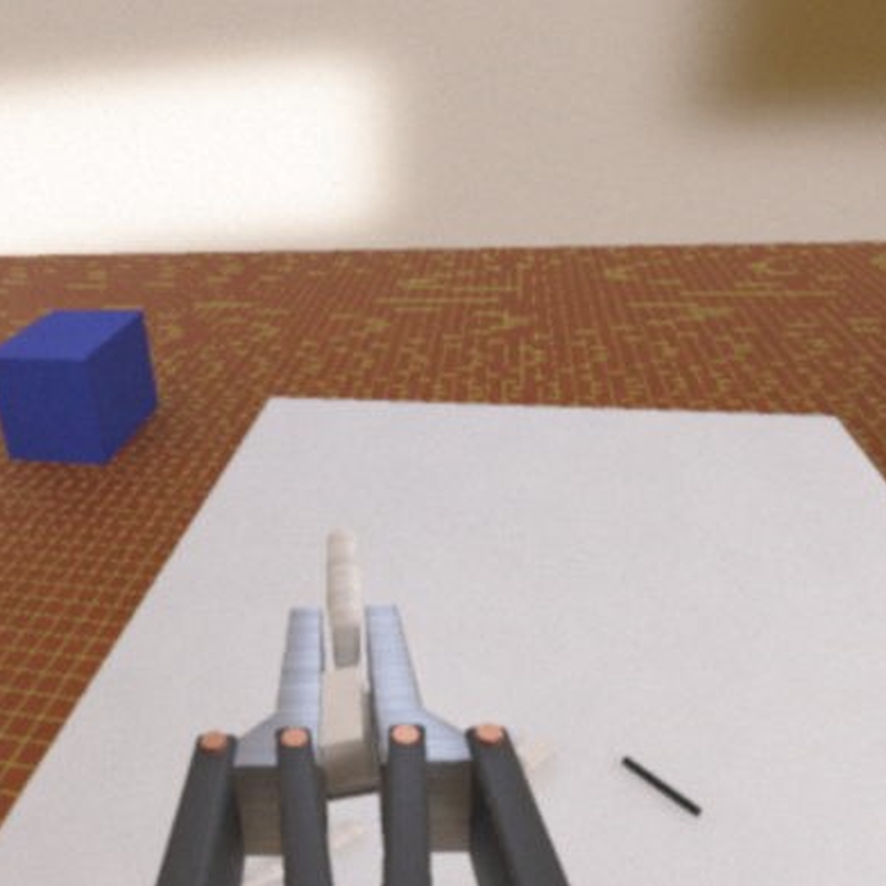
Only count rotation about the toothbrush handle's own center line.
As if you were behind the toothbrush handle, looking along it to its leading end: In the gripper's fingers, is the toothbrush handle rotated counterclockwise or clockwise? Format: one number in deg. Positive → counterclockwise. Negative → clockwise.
12
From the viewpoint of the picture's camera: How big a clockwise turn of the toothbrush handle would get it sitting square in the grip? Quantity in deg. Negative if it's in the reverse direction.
12
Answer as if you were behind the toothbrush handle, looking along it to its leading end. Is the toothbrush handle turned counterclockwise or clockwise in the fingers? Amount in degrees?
counterclockwise, 12°
